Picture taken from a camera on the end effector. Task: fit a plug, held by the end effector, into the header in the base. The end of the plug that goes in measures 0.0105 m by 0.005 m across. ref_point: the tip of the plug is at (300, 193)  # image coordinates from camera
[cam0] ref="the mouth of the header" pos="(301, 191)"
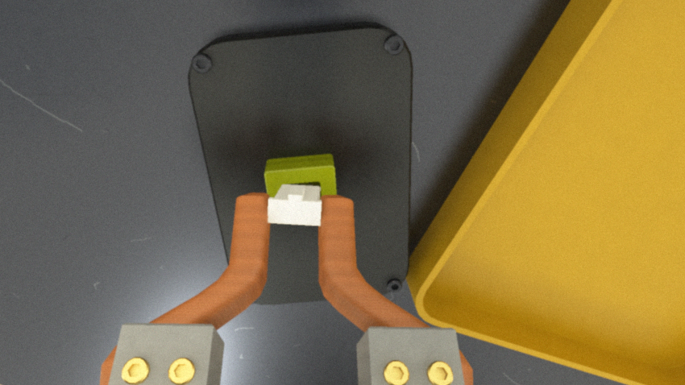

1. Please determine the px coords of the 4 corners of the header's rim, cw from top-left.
(281, 184), (320, 181), (321, 198), (283, 202)
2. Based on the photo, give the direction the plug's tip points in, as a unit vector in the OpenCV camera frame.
[0.05, -0.19, 0.98]
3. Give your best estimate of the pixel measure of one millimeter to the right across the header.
3.5
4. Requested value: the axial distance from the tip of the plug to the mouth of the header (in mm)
6.6
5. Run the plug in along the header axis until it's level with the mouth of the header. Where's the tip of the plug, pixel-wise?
(300, 183)
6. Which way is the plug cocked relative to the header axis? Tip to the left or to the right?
Right
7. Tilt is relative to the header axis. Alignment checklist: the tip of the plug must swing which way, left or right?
left
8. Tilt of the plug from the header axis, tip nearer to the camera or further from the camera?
Further
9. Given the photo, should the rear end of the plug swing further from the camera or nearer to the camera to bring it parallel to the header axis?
Further
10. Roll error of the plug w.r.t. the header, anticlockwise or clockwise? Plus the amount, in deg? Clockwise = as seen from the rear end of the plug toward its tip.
8° clockwise
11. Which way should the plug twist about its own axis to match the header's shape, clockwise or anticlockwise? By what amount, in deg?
8° anticlockwise
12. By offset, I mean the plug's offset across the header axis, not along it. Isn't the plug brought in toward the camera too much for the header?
Yes
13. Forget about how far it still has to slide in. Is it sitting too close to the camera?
Yes
